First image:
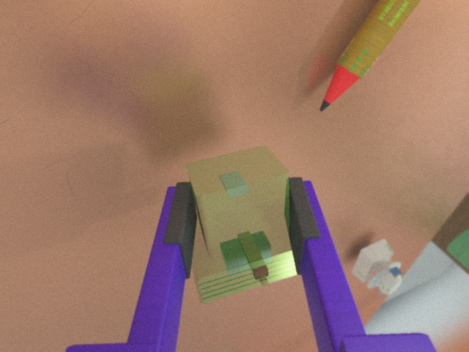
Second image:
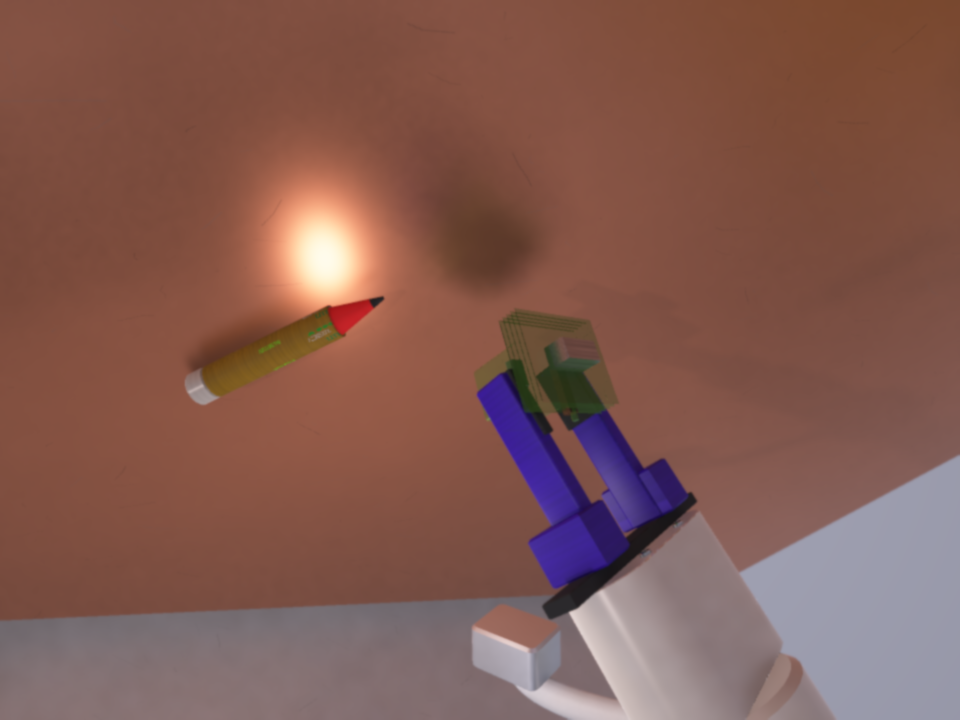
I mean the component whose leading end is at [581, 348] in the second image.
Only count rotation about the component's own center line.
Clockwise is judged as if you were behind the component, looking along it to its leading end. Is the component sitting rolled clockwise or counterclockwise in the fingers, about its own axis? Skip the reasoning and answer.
Counterclockwise
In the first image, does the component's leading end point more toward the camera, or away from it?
Away
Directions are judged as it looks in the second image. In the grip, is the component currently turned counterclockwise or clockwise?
Clockwise
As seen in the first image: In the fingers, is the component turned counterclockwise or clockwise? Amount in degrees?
15.3 degrees counterclockwise
